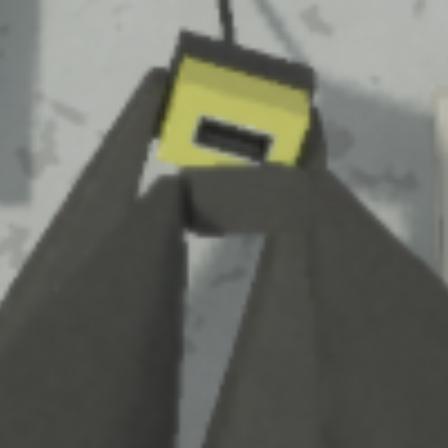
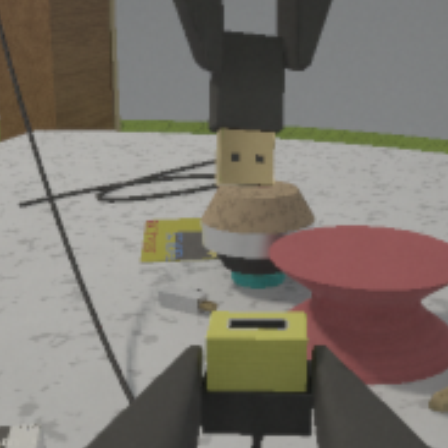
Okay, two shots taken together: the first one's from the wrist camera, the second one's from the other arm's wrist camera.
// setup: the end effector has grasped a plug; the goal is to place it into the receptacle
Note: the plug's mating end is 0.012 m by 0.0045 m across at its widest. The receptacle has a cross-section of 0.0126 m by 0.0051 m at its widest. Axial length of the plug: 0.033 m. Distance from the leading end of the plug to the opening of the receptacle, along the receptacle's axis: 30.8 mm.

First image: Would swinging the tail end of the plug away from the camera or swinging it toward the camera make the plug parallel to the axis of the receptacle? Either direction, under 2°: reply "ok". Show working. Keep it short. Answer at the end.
Tip at (222, 188)
30 mm back along its center line: (248, 201)
If it were straight, that would be at (220, 283)
The difference has a component of 74.5 px toward the camera
At about 7.14 px/mm, that's 74.5 / 7.14 = 10.4 mm
Its tail end leans asin(10.4 / 30) = 20° that way, so its tip points away from the camera
Answer: Away

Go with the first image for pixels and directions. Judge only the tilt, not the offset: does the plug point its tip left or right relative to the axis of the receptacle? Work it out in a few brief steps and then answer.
Tip at (222, 188)
30 mm back along its center line: (248, 201)
If it were straight, that would be at (220, 283)
The difference has a component of 27.3 px right
At about 7.93 px/mm, that's 27.3 / 7.93 = 3.4 mm
Its tail end leans asin(3.4 / 30) = 7° that way, so its tip points left
Answer: Left

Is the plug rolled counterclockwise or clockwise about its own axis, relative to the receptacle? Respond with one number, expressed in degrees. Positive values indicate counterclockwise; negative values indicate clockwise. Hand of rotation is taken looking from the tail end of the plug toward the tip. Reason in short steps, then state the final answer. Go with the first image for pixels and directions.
Across its tip, its midline runs from (221, 172) to (222, 203)
Matched to the receptacle, that would run from (226, 173) to (217, 202)
So it's rolled about 19° counterclockwise
Answer: +19

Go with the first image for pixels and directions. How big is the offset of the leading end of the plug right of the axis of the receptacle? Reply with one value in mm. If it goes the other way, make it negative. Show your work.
Tip at (222, 188), receptacle at (233, 140)
Gap along the axis ≈ 30.8 mm
Pushed straight in, it lands at (223, 113)
Its miss has a component of 10.2 px left
Scale that way ≈ 6.02 px/mm
Offset = 10.2 / 6.02 = 1.7 mm
Answer: -1.7

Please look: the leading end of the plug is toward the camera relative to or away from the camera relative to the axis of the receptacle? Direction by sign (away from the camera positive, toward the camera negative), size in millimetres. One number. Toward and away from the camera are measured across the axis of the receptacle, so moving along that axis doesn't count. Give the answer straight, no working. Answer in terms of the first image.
-4.8

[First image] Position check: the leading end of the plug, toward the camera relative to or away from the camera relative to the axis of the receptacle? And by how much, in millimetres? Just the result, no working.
Toward, 4.8 mm

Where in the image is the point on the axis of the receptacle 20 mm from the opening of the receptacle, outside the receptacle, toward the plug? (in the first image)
(233, 188)

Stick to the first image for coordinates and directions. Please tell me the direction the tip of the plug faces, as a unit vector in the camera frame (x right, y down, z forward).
[-0.14, -0.11, 0.98]

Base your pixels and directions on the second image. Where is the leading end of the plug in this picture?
(244, 185)

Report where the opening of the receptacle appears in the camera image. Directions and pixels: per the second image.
(257, 324)

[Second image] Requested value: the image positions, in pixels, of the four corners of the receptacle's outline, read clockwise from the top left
(230, 319), (285, 319), (285, 329), (228, 328)

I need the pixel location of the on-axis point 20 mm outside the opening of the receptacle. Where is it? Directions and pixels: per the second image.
(257, 239)

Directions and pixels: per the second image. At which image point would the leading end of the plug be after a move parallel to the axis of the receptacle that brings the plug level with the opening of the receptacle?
(245, 316)
